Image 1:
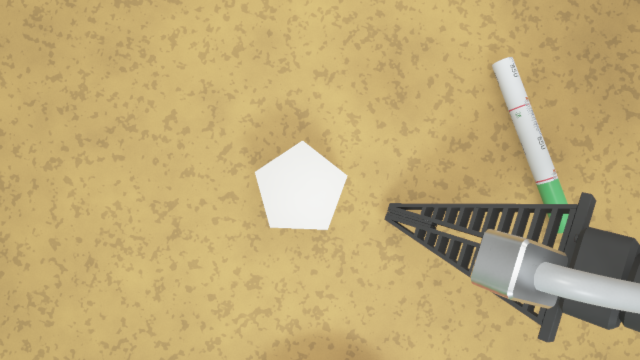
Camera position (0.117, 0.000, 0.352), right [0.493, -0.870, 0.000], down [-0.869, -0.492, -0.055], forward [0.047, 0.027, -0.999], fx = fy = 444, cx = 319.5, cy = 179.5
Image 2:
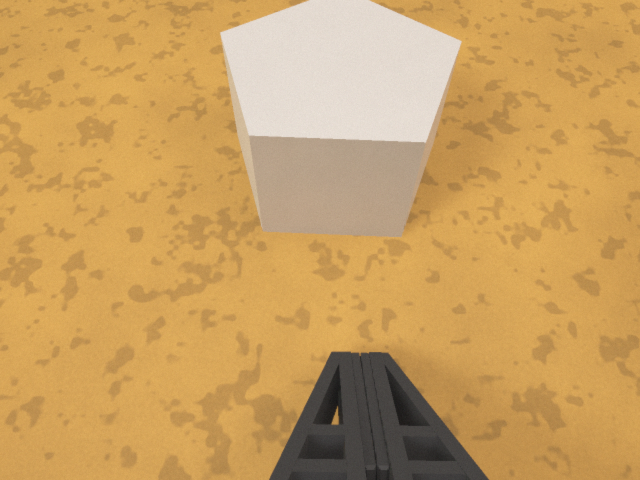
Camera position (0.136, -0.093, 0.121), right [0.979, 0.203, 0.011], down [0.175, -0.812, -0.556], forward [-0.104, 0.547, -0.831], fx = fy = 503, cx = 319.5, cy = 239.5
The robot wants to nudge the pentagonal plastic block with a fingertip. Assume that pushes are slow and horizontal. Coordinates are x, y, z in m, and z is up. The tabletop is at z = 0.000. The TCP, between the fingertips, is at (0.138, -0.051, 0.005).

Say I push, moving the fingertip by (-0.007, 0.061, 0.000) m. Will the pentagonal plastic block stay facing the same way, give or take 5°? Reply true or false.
false

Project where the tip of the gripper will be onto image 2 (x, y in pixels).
(369, 177)

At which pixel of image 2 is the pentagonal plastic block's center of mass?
(336, 118)
